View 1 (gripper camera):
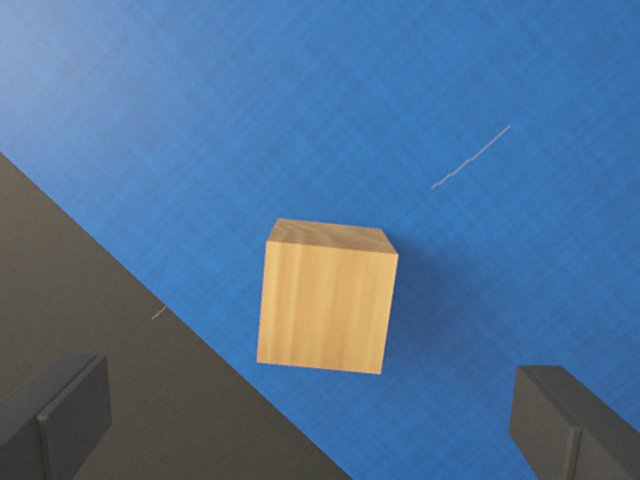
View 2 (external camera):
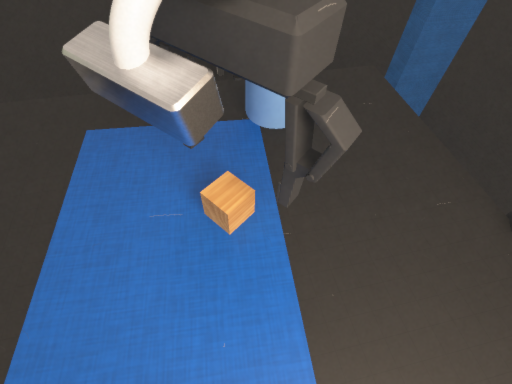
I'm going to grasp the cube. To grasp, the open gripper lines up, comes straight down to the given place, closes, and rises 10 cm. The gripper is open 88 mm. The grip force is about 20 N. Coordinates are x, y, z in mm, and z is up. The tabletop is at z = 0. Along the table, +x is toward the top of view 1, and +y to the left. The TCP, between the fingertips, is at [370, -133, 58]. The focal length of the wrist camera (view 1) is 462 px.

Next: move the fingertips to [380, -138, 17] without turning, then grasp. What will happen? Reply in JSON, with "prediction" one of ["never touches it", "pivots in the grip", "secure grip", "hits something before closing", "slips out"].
{"prediction": "secure grip"}

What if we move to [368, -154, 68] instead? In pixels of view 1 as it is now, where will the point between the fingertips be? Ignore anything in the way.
[416, 427]

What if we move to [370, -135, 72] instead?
[319, 433]

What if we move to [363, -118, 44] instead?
[252, 387]
